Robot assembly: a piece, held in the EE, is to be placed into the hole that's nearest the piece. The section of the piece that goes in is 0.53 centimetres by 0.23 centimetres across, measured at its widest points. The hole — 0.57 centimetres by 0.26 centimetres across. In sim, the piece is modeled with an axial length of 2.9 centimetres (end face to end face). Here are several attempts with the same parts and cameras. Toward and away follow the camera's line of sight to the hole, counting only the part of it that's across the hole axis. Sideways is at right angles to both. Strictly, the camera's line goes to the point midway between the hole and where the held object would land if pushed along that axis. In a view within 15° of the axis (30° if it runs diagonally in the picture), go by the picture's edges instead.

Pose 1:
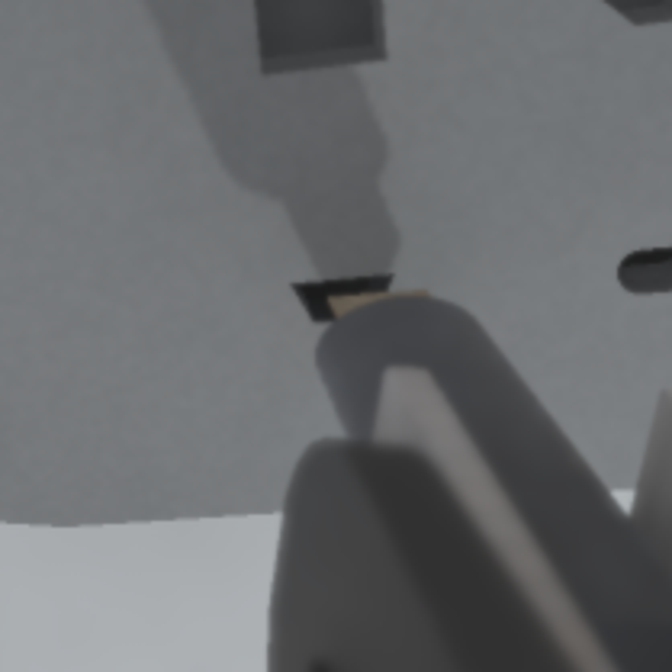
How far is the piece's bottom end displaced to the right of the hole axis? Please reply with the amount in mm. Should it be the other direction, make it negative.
1.4
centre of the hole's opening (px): (343, 299)
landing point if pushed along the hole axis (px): (371, 299)

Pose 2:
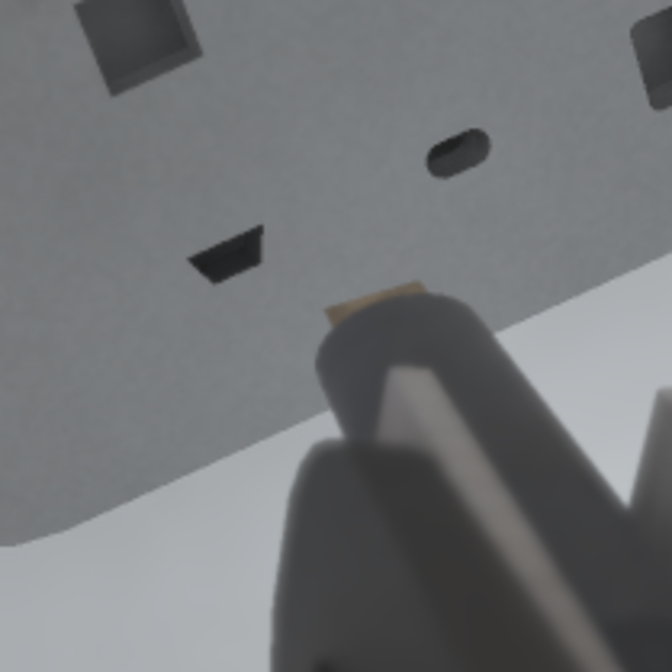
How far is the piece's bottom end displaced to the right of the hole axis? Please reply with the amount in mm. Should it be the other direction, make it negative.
3.3
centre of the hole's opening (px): (230, 257)
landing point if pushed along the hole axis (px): (280, 228)

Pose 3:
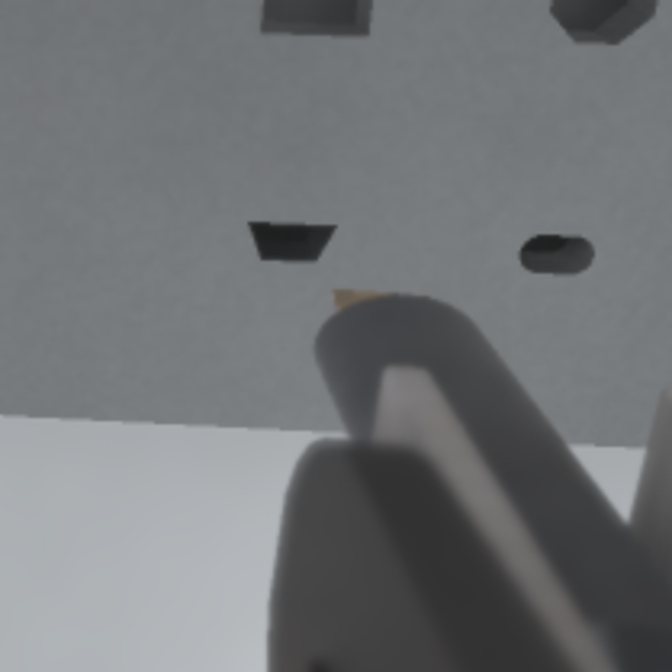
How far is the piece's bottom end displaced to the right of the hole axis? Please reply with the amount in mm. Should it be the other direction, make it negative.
2.5
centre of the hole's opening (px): (290, 242)
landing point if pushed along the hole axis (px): (330, 233)

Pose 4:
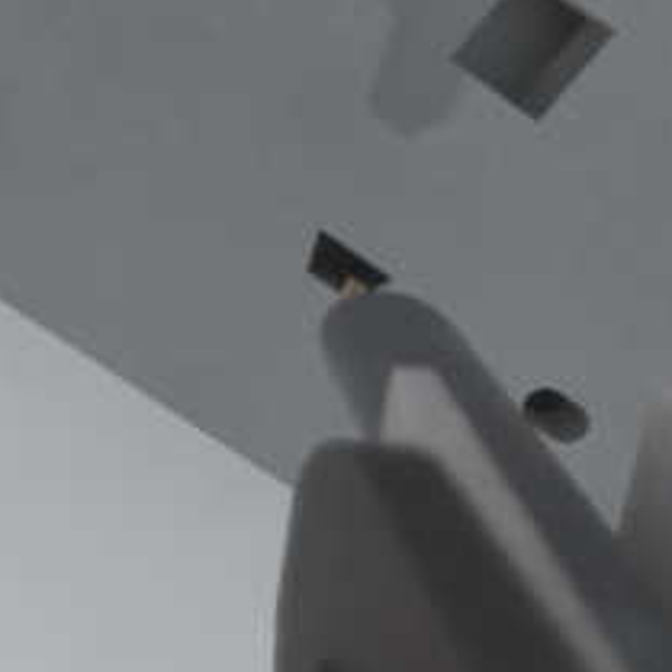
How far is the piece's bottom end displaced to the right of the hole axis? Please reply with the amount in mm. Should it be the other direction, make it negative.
-0.1
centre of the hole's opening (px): (343, 270)
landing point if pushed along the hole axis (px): (342, 269)
